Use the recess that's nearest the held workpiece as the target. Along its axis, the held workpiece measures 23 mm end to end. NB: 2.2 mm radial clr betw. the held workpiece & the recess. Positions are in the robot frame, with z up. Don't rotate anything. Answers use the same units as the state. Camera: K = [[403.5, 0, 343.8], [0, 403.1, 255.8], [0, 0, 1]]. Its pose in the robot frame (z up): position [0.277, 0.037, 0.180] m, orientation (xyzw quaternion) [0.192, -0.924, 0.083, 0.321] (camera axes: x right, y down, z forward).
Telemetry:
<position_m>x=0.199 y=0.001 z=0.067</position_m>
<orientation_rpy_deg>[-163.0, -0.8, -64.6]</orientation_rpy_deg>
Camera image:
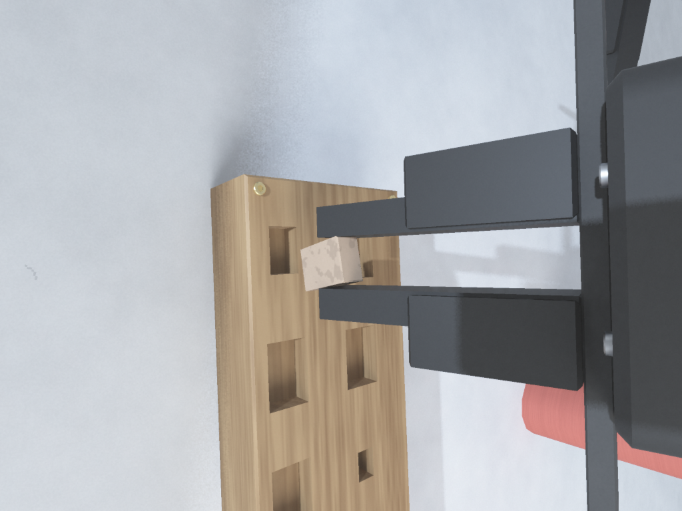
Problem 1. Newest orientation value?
[-163.0, -0.8, -64.6]
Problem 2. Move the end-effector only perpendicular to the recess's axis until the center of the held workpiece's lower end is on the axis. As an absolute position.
x=0.202 y=-0.007 z=0.067
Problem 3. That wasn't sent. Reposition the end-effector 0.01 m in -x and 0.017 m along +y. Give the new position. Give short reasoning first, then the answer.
Now at x=0.199 y=0.001 z=0.067
Move by x=-0.010 y=0.017 z=0.000
x: 0.199 - 0.010 = 0.189
y: 0.001 + 0.017 = 0.018
z: 0.067 + 0.000 = 0.067
Final answer: x=0.189 y=0.018 z=0.067
